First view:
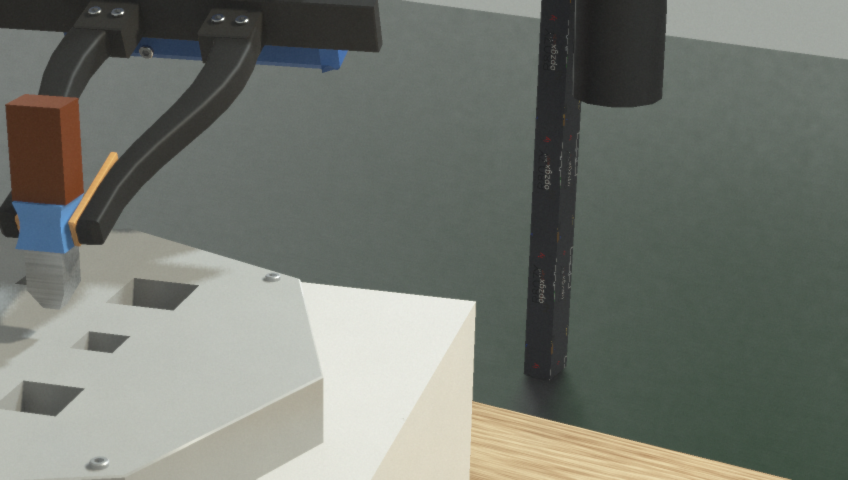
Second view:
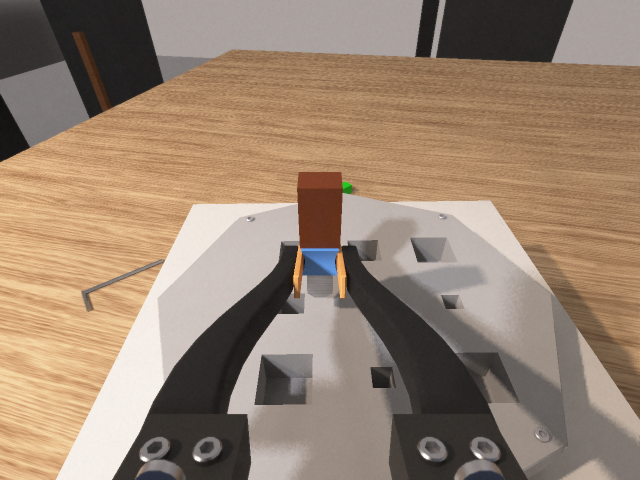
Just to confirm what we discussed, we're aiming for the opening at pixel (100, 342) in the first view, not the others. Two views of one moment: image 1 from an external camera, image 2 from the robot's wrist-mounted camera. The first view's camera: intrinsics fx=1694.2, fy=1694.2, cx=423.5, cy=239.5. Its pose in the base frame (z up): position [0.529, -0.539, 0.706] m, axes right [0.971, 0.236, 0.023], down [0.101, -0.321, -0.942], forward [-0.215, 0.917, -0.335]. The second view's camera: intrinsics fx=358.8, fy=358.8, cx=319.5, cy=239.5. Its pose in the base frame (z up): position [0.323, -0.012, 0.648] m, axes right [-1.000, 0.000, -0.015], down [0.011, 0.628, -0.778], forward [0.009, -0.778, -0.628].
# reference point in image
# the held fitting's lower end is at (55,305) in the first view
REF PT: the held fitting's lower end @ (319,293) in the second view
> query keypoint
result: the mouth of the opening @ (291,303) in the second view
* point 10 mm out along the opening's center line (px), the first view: (98,309)
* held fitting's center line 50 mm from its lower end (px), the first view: (44,136)
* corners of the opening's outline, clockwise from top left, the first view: (69,348), (88,331), (130,336), (112,353)
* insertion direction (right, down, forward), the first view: [-0.02, 0.94, 0.34]
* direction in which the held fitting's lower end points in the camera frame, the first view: [-0.01, 0.94, 0.33]
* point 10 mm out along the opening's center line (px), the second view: (289,289)
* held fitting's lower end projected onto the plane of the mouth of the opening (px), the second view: (320,305)
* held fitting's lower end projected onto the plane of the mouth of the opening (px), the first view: (57,334)
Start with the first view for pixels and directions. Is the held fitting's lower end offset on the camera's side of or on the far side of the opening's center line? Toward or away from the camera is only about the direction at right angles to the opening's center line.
far side
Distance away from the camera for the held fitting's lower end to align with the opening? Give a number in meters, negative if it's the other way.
-0.0076
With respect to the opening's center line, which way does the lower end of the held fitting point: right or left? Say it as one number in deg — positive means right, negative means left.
+1
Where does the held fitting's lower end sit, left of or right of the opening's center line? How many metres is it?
left, 0.0120 m
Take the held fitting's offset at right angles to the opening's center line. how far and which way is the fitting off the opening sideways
12.0 mm left
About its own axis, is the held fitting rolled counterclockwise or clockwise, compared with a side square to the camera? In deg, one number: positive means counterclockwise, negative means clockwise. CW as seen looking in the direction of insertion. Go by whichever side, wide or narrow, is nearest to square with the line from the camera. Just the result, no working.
-27
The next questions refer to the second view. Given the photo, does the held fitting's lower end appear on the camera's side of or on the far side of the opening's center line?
camera's side
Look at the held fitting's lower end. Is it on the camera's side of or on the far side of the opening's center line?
camera's side
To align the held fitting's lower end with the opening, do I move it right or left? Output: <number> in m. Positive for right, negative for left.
-0.0139
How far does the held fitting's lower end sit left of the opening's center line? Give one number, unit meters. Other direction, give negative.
-0.0139
